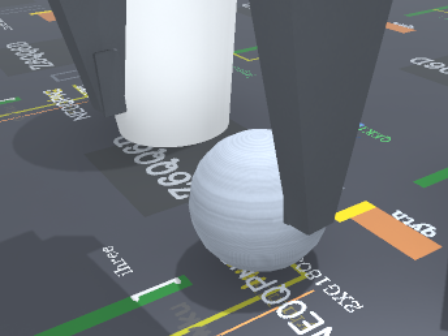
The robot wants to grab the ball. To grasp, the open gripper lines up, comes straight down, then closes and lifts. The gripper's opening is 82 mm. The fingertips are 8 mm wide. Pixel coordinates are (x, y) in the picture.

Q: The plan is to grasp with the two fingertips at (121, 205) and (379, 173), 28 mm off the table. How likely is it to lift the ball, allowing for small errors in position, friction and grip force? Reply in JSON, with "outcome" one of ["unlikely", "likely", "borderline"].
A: {"outcome": "borderline"}
